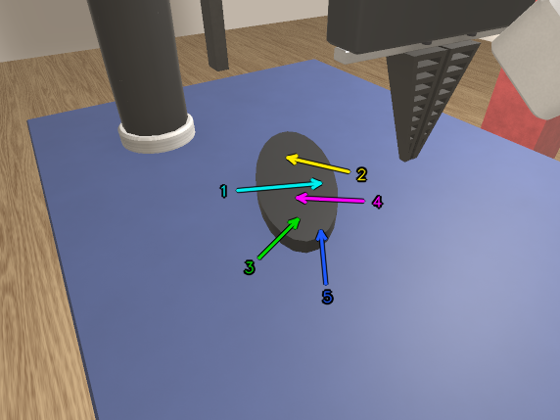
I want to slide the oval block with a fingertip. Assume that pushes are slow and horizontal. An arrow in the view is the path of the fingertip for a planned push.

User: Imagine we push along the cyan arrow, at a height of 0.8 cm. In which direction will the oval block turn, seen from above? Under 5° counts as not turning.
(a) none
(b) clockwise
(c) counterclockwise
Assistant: c
